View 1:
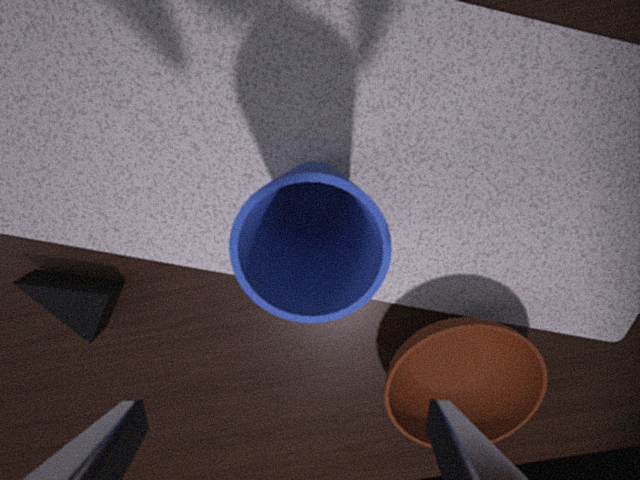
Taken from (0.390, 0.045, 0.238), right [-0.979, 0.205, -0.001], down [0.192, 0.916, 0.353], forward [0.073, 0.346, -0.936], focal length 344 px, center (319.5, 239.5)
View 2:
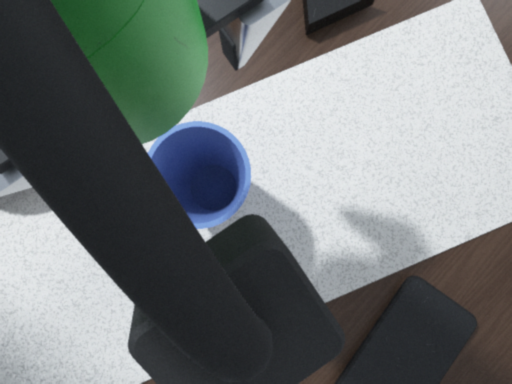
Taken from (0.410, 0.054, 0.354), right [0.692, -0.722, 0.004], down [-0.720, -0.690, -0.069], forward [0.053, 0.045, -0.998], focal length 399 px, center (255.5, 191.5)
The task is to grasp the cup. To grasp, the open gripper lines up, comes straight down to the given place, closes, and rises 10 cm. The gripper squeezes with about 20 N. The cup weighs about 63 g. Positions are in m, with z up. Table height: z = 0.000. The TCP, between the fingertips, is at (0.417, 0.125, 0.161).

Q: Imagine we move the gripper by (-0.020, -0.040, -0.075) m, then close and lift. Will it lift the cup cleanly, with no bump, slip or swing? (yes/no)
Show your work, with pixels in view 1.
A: Open fingertips: (231, 205) and (413, 205)
Their height above the table: 0.086 m
Way in: clear.
The fingers overlap it by 0.020 m from their tips.
Width at the pads: 0.062 m
Once gripped, the pads press on it about 20° from head-on.
Weight: about 63 g
Center of mass: (313, 216), 0.016 m horizontally from the middle of where it's gripped
The pads can hold that.
Answer: yes

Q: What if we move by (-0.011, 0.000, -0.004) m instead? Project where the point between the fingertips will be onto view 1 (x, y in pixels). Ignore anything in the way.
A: (322, 396)

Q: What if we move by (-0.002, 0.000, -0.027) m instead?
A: (299, 352)

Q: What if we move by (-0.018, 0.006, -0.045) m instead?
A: (342, 330)

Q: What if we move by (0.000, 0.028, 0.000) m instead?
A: (307, 478)

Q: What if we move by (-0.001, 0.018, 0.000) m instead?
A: (304, 455)

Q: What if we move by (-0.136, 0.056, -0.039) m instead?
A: (635, 386)
